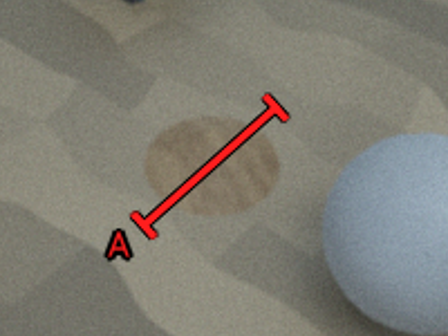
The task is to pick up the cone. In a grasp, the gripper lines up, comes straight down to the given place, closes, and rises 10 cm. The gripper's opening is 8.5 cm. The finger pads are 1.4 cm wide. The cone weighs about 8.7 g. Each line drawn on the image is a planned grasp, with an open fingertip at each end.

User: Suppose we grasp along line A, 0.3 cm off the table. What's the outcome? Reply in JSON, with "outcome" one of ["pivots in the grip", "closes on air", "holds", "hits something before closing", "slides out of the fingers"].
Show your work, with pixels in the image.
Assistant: Open fingertips: (143, 225) and (275, 107)
Way in: clear.
The fingers overlap it by 1.2 cm from their tips.
They meet a corner or a slope.
That's too steep for friction to hold.
Answer: {"outcome": "slides out of the fingers"}
